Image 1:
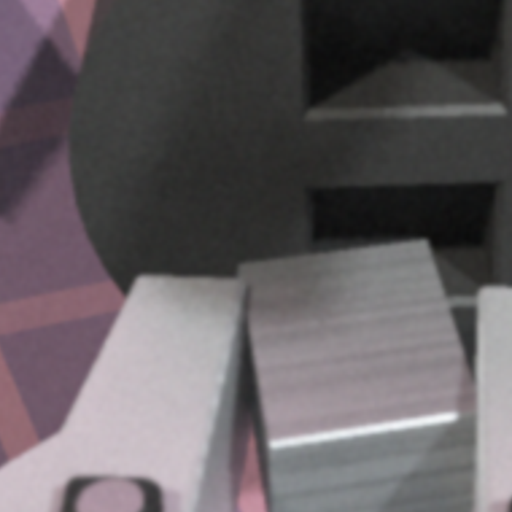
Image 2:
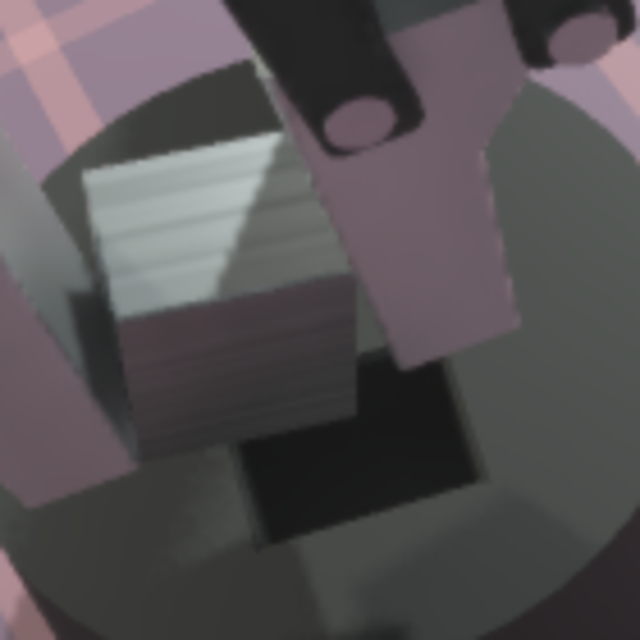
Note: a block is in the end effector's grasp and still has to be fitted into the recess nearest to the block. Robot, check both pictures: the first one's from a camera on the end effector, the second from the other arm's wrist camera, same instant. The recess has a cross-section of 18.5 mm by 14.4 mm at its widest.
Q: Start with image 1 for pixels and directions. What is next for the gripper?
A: Tilt the block's back end 8° left and 5° towards the camera, pivoting on its leading end. Shift the block 7 mm right and 3 mm away from the camera. Then push it straight in.
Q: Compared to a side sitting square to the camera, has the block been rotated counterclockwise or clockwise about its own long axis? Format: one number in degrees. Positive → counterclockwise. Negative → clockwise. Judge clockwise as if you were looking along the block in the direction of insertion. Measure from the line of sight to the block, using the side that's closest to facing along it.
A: -10
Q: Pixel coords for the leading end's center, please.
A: (333, 303)
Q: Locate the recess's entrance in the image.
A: (404, 247)
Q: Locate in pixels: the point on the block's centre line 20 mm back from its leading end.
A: (373, 472)
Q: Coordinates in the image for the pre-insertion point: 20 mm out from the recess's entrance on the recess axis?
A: (419, 387)
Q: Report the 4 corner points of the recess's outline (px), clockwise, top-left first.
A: (311, 193), (497, 186), (492, 299), (313, 307)
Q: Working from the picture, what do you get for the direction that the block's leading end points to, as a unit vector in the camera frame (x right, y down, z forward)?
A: [-0.22, -0.51, 0.83]
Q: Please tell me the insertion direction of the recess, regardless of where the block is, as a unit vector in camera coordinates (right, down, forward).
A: [-0.08, -0.45, 0.89]
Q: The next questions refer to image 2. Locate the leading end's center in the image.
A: (229, 369)
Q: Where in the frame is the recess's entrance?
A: (349, 438)
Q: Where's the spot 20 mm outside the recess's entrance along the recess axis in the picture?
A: (307, 305)
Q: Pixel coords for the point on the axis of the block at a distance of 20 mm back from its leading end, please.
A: (217, 229)
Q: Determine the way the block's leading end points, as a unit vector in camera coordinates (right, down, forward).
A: [-0.08, 0.56, 0.83]
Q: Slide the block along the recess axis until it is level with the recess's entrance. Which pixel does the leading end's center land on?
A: (256, 440)
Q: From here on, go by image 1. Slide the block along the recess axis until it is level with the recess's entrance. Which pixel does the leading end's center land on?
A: (330, 230)
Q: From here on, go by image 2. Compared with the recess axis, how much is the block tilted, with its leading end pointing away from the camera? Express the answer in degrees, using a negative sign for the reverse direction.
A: 5
